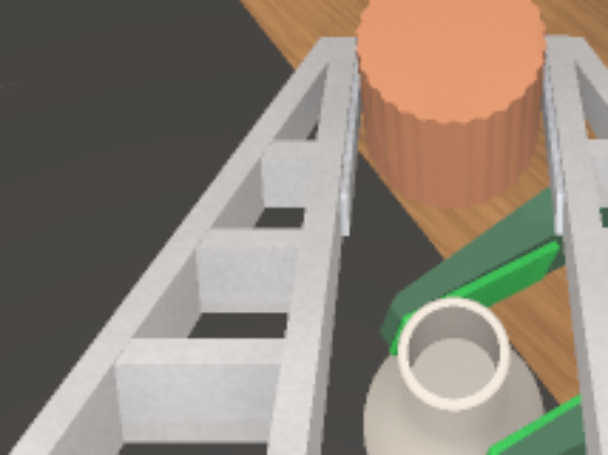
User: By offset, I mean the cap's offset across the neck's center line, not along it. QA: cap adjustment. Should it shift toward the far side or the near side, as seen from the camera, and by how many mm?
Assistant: Near side, 6.8 mm
